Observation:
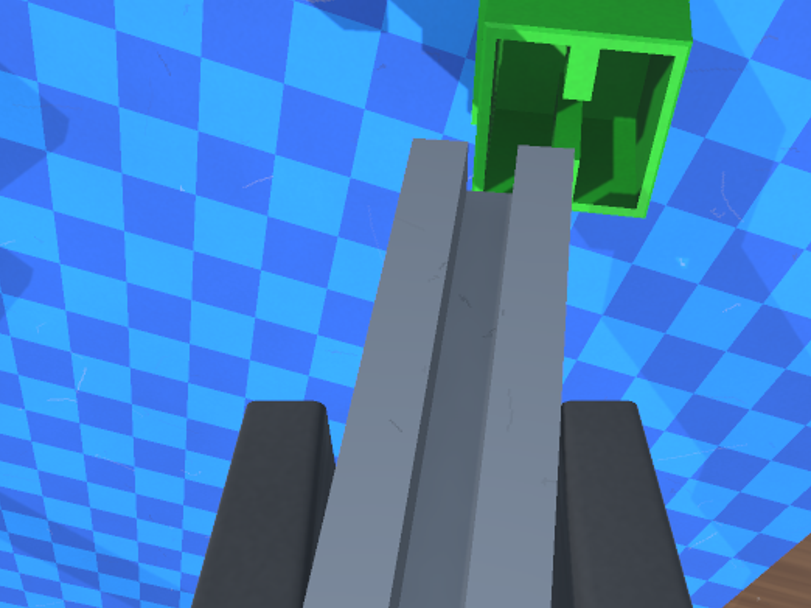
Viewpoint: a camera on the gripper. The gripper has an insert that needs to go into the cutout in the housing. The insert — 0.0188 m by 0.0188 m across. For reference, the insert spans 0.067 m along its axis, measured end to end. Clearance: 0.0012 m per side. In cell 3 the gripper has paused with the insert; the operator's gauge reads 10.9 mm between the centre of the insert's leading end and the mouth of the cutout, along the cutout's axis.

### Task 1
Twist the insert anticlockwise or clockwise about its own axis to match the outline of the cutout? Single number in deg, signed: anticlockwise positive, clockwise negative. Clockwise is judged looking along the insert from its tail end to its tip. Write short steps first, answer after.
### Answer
Across its tip, its midline runs from [424, 202] to [556, 211]
Matched to the cutout, that would run from [424, 200] to [556, 213]
So it's rolled about 2° anticlockwise
Final answer: -2
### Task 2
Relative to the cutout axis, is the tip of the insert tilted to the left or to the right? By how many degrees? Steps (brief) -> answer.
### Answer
Tip at [490, 206]
50 mm back along its center line: [445, 538]
If it were straight, that would be at [445, 538]
The difference has a component of 0.0 px to the right
At about 10.7 px/mm, that's 0.0 / 10.7 = 0.0 mm
Its tail end leans asin(0.0 / 50) = 0° that way
Final answer: 0°
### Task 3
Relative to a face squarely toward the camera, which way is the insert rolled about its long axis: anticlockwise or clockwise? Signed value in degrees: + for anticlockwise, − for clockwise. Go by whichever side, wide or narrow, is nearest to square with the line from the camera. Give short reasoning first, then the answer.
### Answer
Across its tip, its midline runs from [424, 202] to [556, 211]
Square to the camera, that would run from [424, 198] to [555, 215]
So it's rolled about 4° anticlockwise
Final answer: 4
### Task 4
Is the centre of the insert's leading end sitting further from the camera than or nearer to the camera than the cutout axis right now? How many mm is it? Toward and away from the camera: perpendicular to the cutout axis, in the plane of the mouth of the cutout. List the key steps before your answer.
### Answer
Tip at [490, 206], cutout at [571, 130]
Gap along the axis ≈ 10.9 mm
Pushed straight in, it lands at [497, 155]
Its miss has a component of 30.8 px further from the camera
Scale that way ≈ 7.06 px/mm
Offset = 30.8 / 7.06 = 4.4 mm
Final answer: 4.4 mm further
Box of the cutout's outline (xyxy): [483, 40, 674, 207]
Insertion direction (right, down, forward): [0.12, -0.82, 0.57]
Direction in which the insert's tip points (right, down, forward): [0.12, -0.82, 0.57]
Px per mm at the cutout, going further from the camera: 7.3
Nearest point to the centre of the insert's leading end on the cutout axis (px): [568, 181]
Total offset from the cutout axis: 10.2 mm
